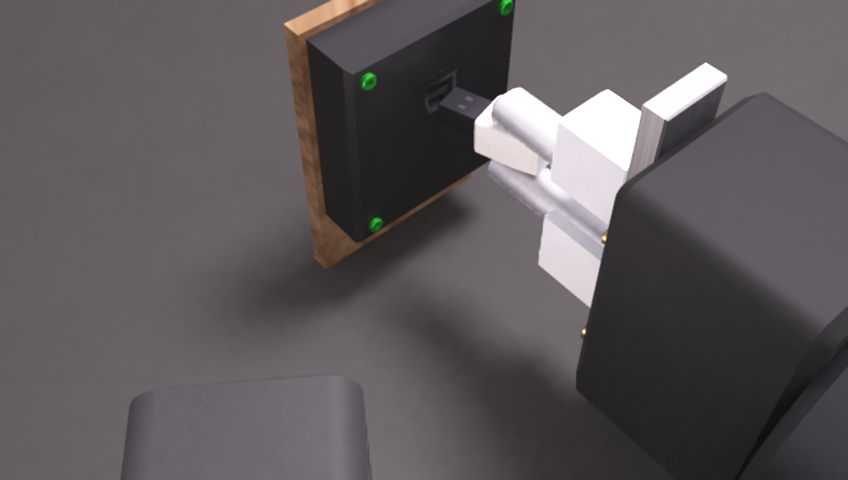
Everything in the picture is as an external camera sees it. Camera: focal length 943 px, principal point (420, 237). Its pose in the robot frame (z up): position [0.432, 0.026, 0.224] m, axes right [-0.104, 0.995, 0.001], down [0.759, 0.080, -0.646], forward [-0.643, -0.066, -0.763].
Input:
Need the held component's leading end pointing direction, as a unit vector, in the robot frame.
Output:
[-0.48, -0.88, -0.04]
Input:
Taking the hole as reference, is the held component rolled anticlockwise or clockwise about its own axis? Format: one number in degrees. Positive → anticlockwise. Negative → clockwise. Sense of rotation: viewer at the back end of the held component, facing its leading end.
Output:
1
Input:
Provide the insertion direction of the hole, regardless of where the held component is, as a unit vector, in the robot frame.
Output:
[-0.69, -0.73, 0.00]
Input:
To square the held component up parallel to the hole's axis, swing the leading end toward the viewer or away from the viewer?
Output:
Away
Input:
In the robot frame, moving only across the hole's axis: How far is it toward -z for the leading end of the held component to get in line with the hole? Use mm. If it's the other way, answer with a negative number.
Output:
-0.1
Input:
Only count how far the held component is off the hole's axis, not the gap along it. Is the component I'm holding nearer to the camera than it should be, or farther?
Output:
It's nearer than it should be.
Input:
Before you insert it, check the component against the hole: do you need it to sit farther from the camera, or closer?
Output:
Farther
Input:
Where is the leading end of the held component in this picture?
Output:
(446, 106)
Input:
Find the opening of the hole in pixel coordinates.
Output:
(440, 93)
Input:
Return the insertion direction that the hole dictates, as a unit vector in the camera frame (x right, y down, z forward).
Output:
[-0.65, -0.58, 0.49]
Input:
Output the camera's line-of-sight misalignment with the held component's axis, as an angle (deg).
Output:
65 deg
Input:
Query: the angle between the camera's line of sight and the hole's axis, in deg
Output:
56 deg
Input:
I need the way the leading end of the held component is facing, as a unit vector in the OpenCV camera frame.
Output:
[-0.82, -0.40, 0.40]
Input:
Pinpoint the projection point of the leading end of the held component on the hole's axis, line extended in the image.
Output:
(452, 102)
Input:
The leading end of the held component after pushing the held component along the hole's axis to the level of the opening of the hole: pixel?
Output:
(434, 96)
